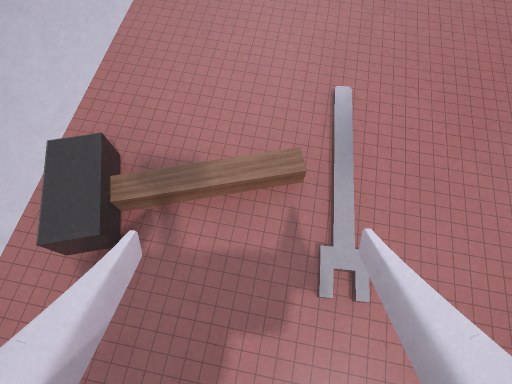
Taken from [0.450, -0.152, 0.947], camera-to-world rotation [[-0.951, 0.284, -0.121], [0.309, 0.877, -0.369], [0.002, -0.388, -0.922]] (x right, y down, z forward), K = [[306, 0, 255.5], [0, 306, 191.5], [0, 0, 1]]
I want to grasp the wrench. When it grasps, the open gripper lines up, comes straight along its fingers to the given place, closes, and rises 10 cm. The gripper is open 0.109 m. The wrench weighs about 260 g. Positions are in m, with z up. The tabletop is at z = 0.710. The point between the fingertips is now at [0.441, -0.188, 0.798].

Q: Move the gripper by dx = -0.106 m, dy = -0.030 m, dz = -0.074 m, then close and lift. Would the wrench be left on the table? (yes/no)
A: yes

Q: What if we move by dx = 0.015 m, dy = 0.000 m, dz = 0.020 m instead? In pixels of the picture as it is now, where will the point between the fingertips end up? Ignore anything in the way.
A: [216, 241]

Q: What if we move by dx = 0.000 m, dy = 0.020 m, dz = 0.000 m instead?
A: [263, 280]

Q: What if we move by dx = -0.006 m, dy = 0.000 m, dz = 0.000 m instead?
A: [261, 238]

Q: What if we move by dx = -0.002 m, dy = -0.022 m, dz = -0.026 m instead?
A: [243, 217]

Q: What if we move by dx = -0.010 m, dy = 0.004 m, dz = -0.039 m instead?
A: [269, 258]

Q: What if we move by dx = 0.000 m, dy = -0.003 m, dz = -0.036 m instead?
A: [249, 251]

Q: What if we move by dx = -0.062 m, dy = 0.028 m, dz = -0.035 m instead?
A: [365, 268]
